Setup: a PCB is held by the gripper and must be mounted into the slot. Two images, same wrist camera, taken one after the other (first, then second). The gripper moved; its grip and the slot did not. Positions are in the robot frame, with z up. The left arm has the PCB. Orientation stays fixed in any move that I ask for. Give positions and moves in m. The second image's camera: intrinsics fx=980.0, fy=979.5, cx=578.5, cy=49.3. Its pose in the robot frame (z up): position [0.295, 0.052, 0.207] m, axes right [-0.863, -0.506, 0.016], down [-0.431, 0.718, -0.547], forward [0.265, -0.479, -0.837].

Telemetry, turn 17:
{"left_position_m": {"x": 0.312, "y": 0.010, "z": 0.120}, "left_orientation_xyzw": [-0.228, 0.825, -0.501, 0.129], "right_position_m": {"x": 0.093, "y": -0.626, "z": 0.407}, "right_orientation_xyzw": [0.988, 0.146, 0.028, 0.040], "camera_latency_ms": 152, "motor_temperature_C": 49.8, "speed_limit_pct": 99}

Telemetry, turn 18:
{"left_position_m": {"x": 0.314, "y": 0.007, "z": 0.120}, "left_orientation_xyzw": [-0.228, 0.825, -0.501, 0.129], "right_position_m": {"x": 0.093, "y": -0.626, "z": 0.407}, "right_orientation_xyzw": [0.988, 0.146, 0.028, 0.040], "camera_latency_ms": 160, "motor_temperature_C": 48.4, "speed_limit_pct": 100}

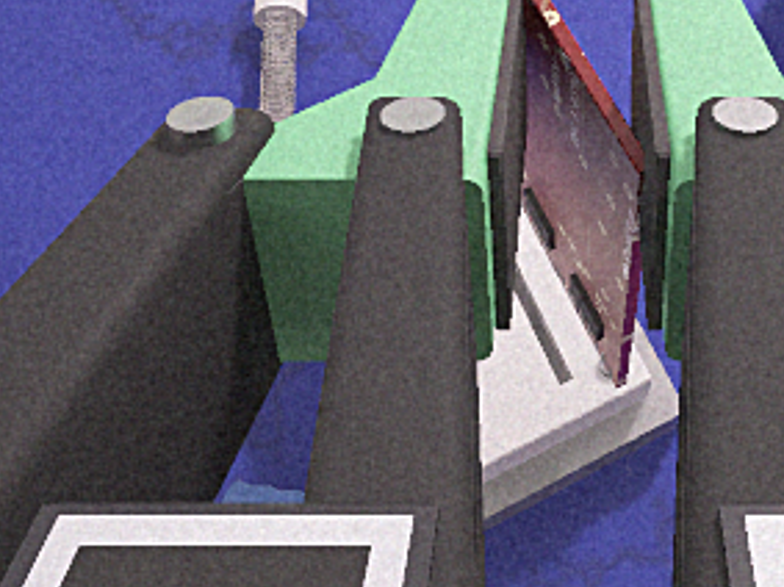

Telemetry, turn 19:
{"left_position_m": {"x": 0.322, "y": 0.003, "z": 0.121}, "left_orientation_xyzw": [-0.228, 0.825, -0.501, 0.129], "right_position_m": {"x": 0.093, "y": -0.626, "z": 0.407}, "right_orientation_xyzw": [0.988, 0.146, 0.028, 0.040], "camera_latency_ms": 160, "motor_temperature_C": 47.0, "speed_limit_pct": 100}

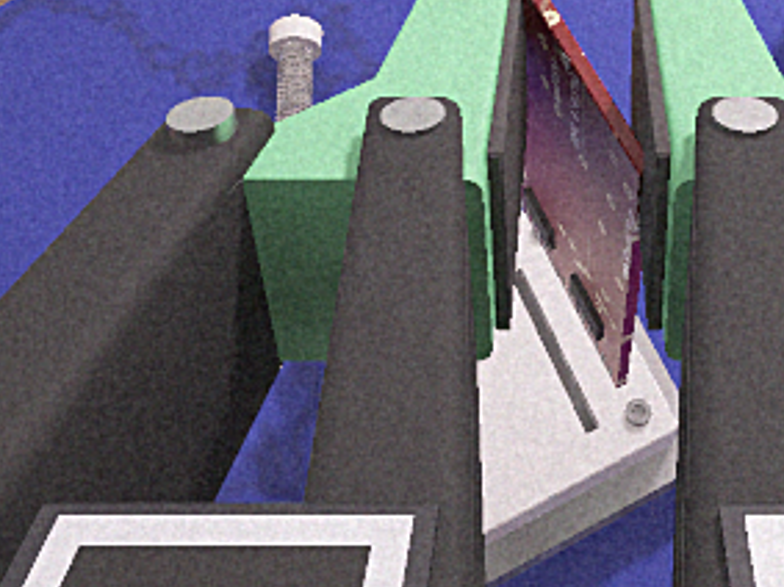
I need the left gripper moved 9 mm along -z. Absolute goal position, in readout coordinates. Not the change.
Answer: {"x": 0.322, "y": 0.003, "z": 0.112}

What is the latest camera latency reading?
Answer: 160 ms

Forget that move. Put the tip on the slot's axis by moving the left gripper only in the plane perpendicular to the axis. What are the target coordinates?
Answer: {"x": 0.327, "y": 0.001, "z": 0.121}
